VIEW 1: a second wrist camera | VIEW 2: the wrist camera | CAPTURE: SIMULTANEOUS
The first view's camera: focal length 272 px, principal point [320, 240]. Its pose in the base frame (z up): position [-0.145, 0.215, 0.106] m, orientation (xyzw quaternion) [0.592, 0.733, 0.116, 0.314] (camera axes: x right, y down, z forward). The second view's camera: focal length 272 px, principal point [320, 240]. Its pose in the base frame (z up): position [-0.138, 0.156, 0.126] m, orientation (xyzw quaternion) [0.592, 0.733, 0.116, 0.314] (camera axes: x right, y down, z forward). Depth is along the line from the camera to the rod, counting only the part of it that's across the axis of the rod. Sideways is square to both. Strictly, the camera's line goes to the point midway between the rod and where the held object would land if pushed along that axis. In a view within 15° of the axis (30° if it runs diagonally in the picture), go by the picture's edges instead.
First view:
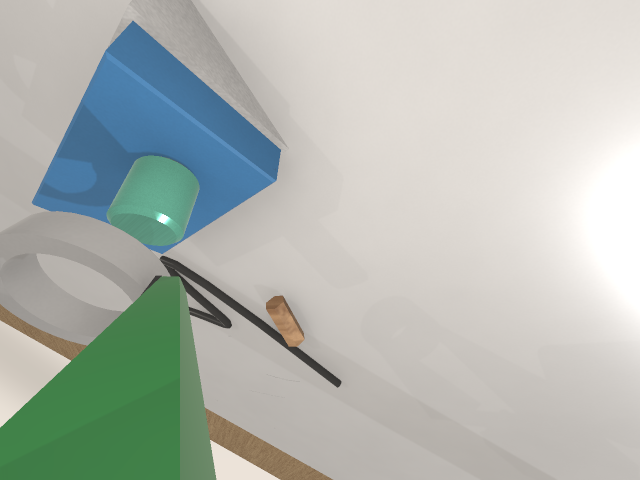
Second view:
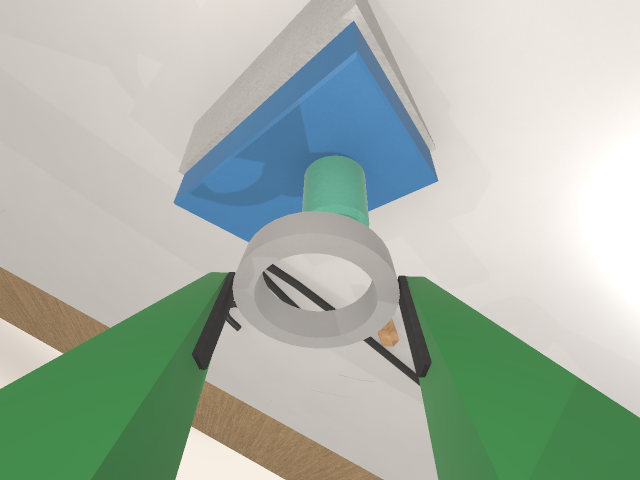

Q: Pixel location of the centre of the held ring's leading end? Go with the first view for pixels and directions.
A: [99, 275]
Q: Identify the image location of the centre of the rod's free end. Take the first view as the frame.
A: [145, 231]
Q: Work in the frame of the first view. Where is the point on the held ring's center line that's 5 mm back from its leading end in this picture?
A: [86, 287]
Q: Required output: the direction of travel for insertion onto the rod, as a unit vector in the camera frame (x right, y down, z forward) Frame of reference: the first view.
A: [0.02, -0.85, 0.53]
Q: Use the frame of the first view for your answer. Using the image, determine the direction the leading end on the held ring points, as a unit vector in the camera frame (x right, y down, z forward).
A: [0.04, -0.59, 0.81]
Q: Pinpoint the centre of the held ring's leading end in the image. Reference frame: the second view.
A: [317, 275]
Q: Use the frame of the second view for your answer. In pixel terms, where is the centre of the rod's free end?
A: [334, 231]
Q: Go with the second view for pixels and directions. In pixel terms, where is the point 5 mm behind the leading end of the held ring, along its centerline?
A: [316, 287]
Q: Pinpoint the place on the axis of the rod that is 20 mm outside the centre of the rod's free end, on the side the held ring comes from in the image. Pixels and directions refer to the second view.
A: [335, 288]
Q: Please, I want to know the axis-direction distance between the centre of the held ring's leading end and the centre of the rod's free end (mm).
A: 17.2 mm
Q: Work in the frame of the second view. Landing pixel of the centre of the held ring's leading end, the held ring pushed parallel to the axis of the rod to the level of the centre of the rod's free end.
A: [318, 225]
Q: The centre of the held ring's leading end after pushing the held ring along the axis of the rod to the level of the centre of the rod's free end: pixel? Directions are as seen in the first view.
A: [123, 225]
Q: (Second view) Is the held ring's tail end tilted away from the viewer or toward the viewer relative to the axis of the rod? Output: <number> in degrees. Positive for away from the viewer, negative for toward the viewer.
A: -22
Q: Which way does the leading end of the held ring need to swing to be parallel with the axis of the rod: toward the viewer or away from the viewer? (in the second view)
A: toward
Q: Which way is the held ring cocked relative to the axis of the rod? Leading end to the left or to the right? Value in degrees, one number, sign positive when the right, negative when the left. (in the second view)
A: +1
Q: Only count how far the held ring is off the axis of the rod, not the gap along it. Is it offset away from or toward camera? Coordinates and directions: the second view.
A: Toward
